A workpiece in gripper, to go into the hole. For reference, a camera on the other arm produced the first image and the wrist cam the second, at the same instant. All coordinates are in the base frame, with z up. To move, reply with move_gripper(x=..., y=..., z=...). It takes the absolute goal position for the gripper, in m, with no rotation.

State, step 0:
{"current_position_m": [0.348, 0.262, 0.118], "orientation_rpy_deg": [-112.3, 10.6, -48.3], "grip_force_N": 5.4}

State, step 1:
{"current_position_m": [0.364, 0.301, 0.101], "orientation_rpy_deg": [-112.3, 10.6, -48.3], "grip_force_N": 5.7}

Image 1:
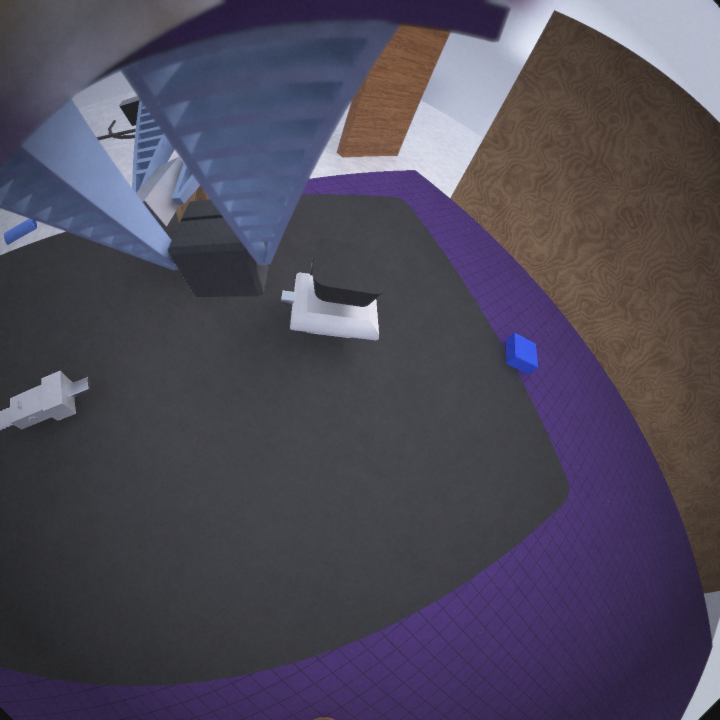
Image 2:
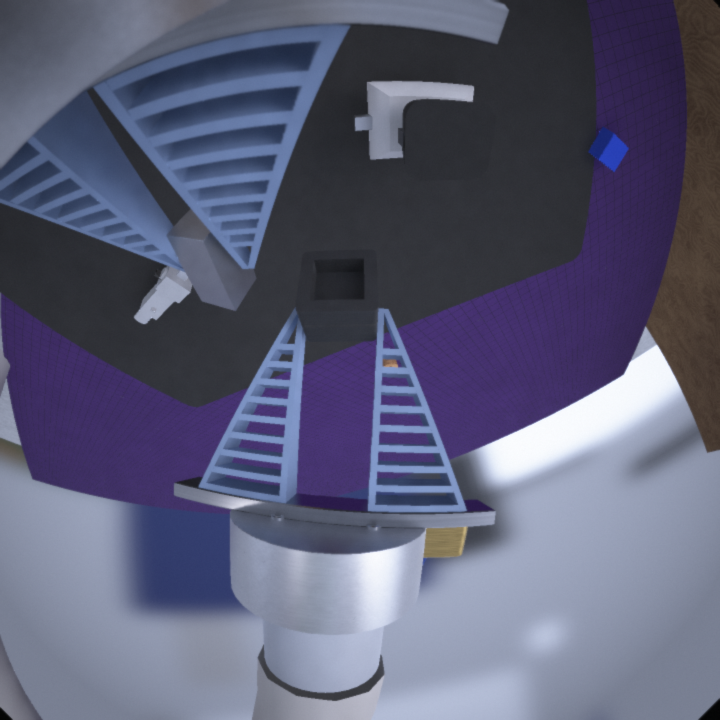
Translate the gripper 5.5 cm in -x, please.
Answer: move_gripper(x=0.309, y=0.301, z=0.101)
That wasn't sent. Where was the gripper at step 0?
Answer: [0.348, 0.262, 0.118]
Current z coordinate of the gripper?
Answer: 0.101
